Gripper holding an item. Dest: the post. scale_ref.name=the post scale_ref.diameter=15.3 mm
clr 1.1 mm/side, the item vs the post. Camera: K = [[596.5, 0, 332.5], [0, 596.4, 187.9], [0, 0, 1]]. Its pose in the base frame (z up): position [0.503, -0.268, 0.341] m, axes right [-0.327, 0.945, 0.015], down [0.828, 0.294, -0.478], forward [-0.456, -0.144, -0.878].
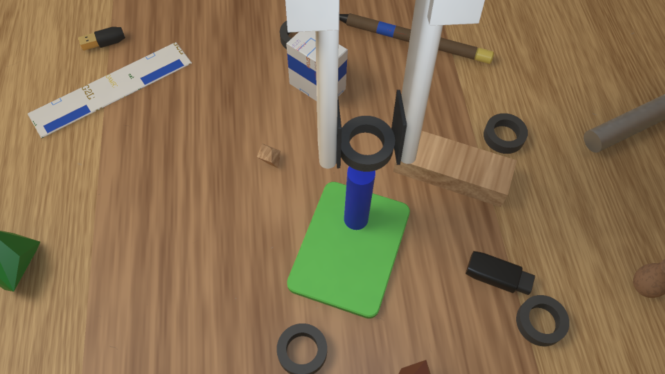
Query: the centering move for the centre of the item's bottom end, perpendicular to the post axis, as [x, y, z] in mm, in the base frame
[2.3, -0.3, 0.0]

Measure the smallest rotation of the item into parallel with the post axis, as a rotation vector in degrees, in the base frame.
[1, -3, 0]

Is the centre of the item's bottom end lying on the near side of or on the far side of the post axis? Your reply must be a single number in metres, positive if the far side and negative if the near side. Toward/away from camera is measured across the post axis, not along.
+0.0022

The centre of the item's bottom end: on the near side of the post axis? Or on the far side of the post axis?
far side

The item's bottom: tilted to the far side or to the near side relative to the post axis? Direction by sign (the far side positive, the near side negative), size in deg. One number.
+3

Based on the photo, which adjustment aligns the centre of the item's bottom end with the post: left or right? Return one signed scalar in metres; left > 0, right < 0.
+0.0008

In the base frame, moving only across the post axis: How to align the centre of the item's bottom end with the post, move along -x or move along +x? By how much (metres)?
+x, 0.0023 m
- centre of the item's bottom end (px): [365, 147]
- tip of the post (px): [361, 172]
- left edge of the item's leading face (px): [338, 144]
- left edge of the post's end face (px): [347, 170]
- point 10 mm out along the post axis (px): [362, 162]
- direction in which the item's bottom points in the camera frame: [-0.02, 0.43, 0.90]
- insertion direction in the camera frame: [-0.02, 0.48, 0.88]
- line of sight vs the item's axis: 30°
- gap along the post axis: 0.0217 m
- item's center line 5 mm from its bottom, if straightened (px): [366, 142]
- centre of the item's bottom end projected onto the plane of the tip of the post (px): [363, 169]
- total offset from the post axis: 0.0023 m
